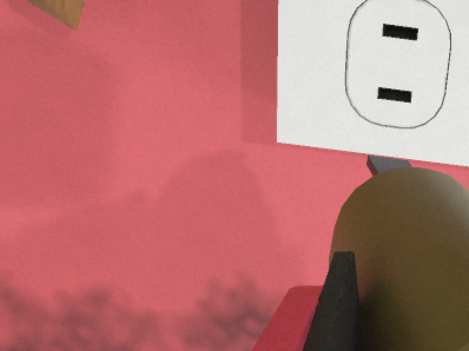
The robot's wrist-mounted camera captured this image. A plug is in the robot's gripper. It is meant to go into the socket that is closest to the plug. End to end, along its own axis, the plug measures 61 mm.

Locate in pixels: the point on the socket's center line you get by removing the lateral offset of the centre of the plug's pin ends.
(373, 142)
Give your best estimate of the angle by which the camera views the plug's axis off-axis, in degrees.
26°
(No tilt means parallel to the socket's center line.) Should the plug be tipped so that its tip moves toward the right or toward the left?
Its tip should move toward the right.
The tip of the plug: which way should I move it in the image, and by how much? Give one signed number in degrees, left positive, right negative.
-17°
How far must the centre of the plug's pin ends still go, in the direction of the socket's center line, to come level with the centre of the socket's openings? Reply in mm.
Can't tell exactly when looking along the axis: roughly 40 to 59 mm. A side view would help.
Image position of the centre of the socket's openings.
(397, 64)
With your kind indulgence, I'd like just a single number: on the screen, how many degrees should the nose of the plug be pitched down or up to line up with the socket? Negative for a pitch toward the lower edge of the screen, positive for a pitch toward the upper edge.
-2°
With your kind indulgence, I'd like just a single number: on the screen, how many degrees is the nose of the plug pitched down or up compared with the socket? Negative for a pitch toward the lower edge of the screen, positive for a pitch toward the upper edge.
+2°
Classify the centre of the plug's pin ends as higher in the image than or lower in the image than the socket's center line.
lower
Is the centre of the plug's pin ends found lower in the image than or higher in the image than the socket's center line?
lower
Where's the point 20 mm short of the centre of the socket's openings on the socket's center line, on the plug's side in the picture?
(390, 87)
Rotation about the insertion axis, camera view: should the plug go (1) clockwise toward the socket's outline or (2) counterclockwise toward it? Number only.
2
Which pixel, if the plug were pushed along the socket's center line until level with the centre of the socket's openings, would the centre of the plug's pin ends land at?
(400, 108)
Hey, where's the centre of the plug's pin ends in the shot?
(378, 200)
